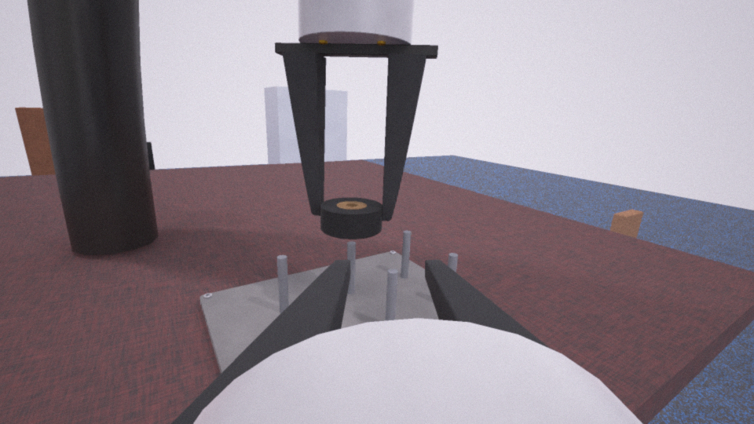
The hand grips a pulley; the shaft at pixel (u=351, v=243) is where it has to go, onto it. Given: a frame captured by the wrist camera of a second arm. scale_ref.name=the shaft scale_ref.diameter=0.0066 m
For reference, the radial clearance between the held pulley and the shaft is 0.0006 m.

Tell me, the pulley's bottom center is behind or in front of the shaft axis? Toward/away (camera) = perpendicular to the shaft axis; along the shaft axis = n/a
in front
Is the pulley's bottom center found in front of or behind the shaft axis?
in front
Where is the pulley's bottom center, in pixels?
(351, 228)
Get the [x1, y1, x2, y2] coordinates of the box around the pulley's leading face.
[320, 219, 381, 239]
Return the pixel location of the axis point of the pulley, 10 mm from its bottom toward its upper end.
(351, 214)
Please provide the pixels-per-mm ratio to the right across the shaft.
1.3
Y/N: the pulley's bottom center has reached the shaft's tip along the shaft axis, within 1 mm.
no
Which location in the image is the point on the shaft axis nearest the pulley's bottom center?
(352, 218)
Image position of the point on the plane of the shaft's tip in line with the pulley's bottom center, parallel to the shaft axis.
(350, 255)
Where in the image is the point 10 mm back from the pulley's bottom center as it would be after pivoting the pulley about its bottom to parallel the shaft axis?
(351, 214)
